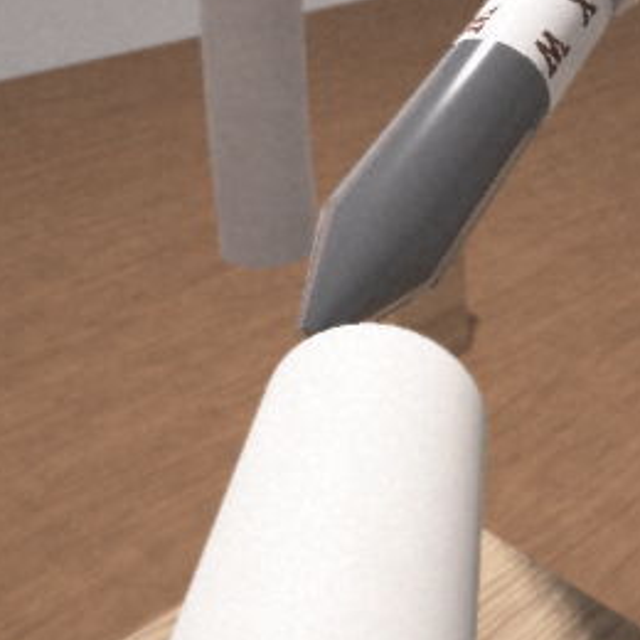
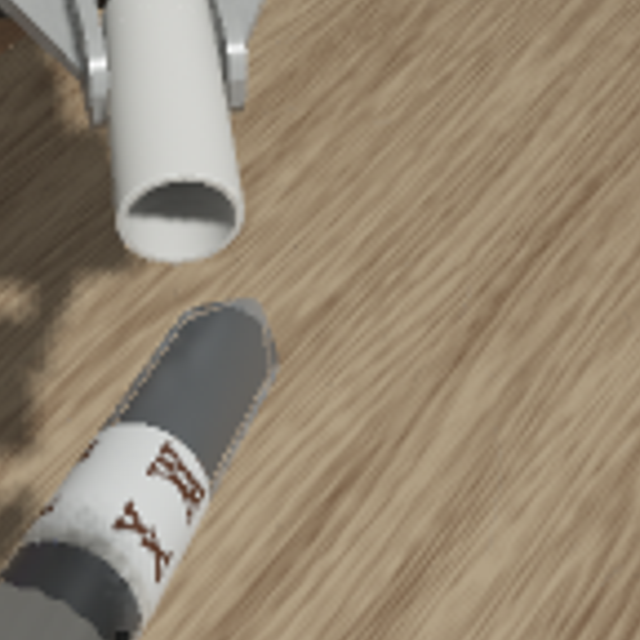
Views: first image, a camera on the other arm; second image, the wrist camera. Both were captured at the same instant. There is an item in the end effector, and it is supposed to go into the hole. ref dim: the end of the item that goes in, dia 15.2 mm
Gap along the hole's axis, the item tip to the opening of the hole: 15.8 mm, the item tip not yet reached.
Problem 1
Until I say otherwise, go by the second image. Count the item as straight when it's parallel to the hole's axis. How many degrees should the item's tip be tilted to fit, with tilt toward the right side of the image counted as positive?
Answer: -20.3°
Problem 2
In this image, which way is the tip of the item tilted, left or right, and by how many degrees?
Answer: Right, 20.3 degrees
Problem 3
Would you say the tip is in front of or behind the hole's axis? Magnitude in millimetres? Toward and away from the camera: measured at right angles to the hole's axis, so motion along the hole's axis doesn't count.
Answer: behind, 3.5 mm
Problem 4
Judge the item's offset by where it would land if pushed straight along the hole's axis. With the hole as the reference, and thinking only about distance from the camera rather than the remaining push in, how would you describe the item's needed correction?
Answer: Closer to the camera
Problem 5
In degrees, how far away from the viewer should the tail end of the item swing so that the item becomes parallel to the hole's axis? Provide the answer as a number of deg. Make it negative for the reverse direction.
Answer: 24.7
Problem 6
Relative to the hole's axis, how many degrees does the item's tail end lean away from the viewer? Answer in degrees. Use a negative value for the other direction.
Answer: -24.7
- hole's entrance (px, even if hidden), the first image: (374, 420)
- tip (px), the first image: (311, 340)
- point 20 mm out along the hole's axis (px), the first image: (399, 303)
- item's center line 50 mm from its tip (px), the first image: (514, 61)
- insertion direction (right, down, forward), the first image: [-0.09, 0.28, -0.96]
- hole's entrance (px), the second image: (180, 221)
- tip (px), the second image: (250, 309)
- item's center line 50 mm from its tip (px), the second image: (127, 510)
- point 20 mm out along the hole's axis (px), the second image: (192, 323)
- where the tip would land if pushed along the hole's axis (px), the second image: (237, 229)
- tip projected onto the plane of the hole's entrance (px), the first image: (277, 438)
